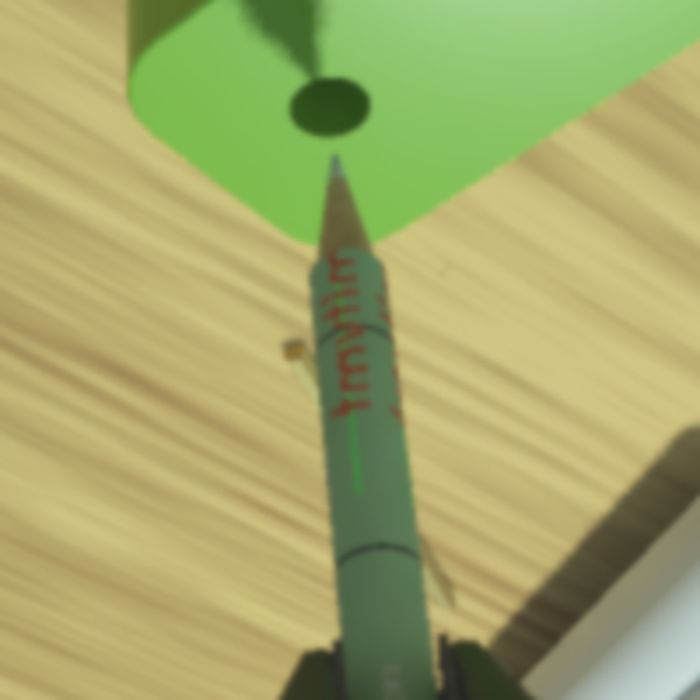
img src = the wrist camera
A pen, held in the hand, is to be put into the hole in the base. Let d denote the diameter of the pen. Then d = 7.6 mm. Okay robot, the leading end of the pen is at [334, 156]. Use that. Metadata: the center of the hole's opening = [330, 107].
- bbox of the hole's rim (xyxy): [288, 76, 371, 137]
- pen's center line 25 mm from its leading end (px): [354, 340]
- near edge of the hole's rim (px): [326, 76]
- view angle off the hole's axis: 43°
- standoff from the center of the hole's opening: 0.72 cm
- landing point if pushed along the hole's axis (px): [329, 108]
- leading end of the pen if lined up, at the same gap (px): [335, 155]
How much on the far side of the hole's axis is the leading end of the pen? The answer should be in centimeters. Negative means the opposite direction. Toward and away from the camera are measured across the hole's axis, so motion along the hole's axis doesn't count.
0.01
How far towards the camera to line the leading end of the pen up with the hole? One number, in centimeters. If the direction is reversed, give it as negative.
0.01
